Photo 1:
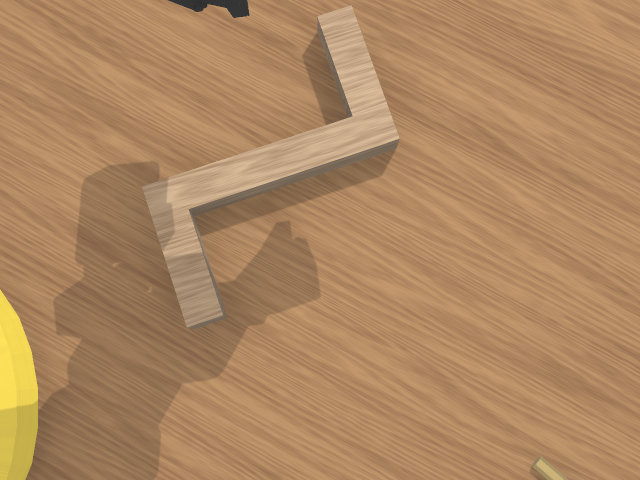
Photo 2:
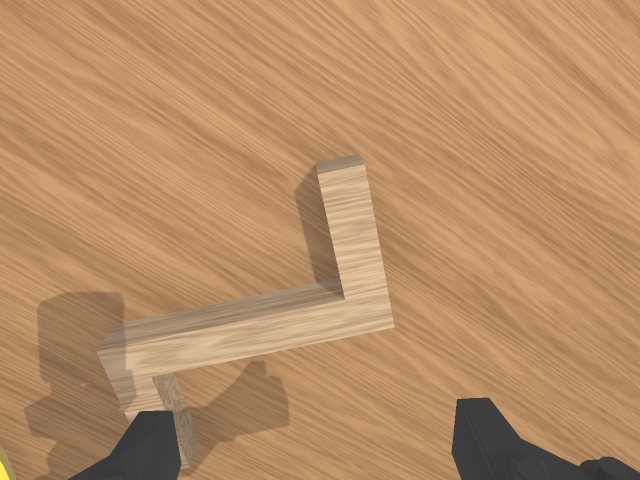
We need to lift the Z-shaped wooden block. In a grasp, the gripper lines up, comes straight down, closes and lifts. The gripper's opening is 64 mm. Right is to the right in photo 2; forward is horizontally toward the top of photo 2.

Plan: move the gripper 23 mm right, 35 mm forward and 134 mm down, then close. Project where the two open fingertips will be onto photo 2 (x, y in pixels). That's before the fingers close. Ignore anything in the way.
[289, 163] and [424, 160]

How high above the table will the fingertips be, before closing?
7 mm

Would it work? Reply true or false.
true

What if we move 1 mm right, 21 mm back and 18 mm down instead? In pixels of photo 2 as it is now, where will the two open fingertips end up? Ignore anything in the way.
[206, 450] and [432, 440]

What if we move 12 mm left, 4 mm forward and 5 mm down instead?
[131, 411] and [401, 400]
